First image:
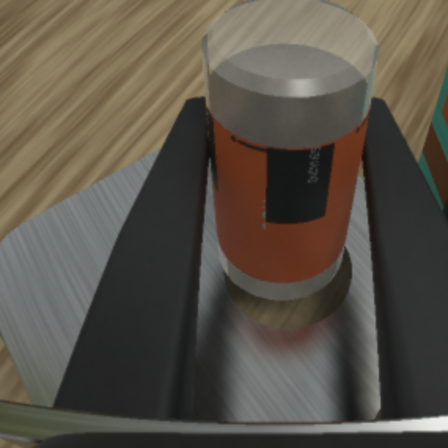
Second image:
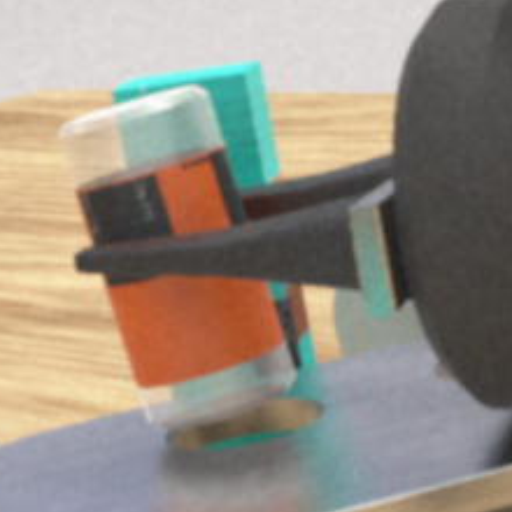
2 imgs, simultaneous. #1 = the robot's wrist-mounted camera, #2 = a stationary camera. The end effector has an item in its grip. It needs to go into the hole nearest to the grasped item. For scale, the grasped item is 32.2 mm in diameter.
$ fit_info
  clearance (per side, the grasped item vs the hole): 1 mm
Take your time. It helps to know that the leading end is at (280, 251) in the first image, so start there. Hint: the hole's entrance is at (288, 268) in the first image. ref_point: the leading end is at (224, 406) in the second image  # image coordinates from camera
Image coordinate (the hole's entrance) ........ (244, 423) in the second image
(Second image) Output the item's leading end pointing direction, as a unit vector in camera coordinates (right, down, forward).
[0.28, 0.95, 0.14]

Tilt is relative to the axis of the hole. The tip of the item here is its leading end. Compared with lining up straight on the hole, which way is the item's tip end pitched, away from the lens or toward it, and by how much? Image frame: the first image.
Toward the lens, 7.8°

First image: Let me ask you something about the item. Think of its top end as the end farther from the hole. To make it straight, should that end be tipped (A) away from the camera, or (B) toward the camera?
B

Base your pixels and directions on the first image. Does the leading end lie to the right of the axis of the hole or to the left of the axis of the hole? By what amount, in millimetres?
left, 2.1 mm

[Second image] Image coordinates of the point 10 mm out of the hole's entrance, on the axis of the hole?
(236, 378)

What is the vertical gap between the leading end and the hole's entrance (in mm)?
4.6 mm

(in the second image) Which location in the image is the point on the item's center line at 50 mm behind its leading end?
(153, 181)

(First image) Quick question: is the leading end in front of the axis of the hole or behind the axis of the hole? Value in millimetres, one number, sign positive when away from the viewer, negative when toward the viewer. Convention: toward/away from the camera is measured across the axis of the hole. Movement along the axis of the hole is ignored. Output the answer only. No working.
2.8

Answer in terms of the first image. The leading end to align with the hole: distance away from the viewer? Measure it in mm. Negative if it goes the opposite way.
-2.8

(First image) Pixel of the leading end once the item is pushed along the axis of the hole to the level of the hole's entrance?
(280, 259)

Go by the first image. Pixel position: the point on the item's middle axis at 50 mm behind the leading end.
(287, 102)

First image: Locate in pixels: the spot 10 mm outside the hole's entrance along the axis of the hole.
(288, 251)

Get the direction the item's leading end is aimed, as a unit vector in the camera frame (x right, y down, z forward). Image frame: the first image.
[-0.03, 0.73, 0.68]

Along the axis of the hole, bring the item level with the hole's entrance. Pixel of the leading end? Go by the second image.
(228, 427)

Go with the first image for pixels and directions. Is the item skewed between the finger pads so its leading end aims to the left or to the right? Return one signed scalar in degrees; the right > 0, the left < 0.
-1.5
